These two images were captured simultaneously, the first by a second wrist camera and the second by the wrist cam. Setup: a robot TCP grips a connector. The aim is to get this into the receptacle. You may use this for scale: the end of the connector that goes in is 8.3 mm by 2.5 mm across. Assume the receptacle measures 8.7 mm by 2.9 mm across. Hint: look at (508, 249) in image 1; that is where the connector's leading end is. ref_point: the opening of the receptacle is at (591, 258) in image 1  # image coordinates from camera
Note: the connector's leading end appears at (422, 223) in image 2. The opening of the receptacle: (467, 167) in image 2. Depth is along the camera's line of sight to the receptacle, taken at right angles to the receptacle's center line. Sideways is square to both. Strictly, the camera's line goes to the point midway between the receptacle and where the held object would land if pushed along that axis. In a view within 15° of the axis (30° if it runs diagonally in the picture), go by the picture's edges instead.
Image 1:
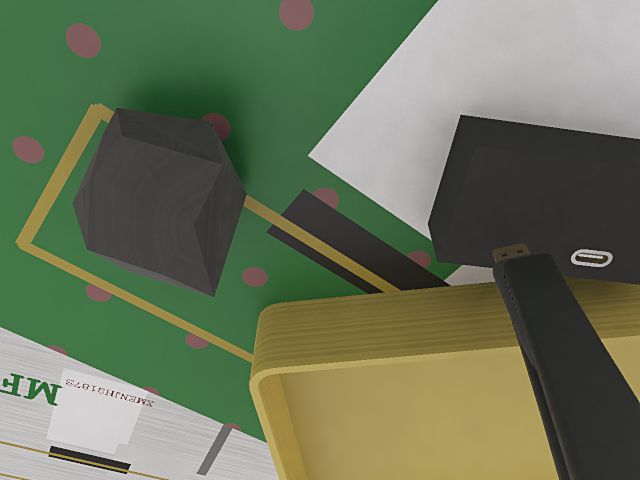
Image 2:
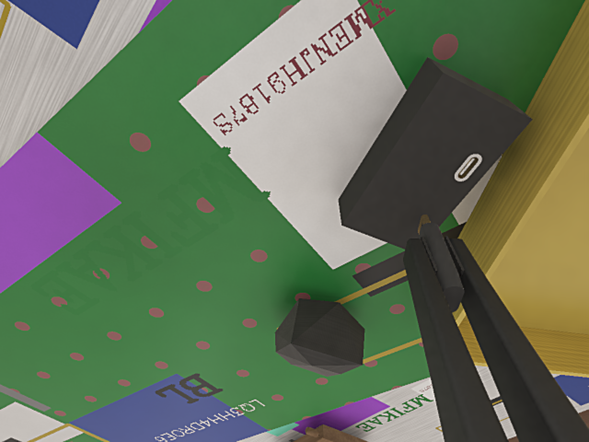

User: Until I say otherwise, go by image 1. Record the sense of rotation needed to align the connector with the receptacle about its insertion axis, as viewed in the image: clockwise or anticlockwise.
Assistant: clockwise

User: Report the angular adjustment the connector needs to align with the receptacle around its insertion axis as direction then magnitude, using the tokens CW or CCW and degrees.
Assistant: CW 24.2

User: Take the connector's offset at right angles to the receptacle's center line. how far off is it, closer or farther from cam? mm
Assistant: closer, 17.3 mm

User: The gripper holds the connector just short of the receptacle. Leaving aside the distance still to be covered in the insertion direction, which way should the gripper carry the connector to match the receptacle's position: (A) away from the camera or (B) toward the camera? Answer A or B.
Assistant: A

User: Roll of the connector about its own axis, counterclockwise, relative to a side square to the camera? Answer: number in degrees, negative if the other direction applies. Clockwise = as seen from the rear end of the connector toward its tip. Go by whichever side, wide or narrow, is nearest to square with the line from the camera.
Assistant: -14.0

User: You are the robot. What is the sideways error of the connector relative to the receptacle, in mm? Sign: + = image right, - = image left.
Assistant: -16.5 mm

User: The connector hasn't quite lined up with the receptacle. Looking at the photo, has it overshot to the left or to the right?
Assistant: It has overshot to the left.

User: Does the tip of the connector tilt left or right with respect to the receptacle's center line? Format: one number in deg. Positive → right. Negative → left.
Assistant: -1.6
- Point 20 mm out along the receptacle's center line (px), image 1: (625, 311)
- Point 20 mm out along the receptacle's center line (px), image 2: (491, 201)
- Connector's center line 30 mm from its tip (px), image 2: (444, 283)
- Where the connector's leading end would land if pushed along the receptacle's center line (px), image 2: (420, 217)
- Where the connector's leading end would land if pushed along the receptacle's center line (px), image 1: (505, 241)
